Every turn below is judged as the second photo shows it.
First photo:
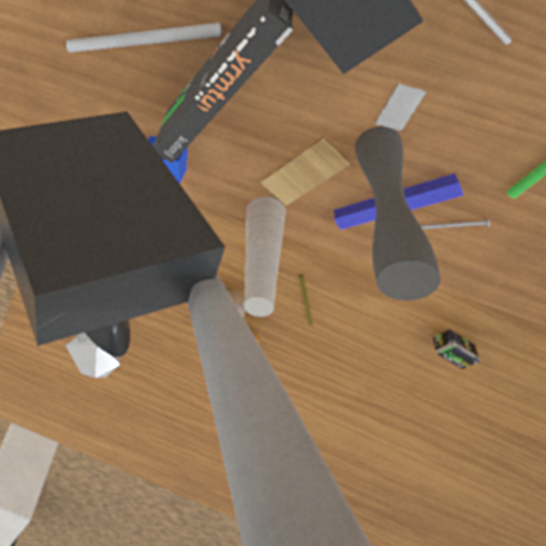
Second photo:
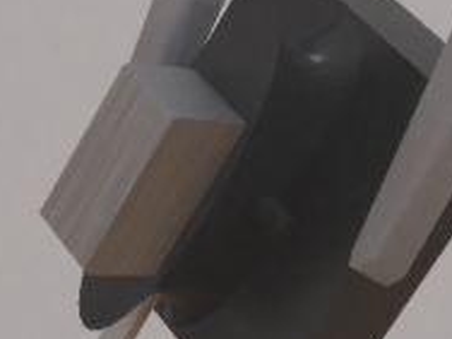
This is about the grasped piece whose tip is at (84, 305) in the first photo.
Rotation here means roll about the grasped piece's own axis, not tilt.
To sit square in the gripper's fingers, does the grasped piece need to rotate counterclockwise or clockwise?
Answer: Counterclockwise
